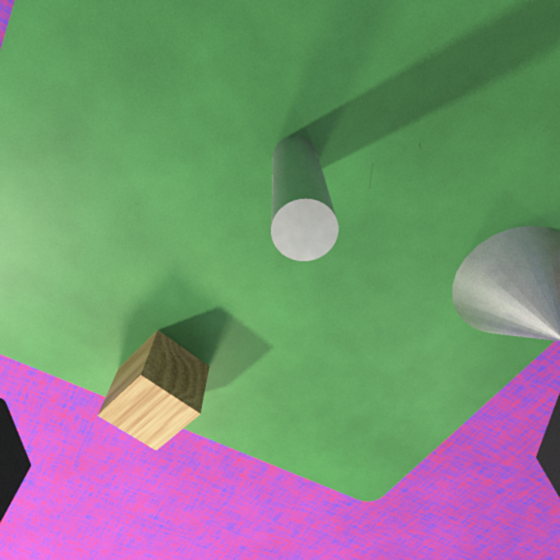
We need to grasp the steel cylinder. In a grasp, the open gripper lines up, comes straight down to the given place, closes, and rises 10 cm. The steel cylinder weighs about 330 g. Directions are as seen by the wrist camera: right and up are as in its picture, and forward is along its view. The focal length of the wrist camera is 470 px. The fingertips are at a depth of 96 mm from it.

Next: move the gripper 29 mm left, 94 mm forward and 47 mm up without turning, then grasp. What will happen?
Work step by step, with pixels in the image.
Open fingertips: (77, 241) and (341, 236)
Their height above the table: 73 mm
Way in: clear.
The fingers overlap it by 23 mm from their tips.
They only catch its edge, so the first finger pushes it aside.
Answer: A finger catches its edge, and pushes it aside.
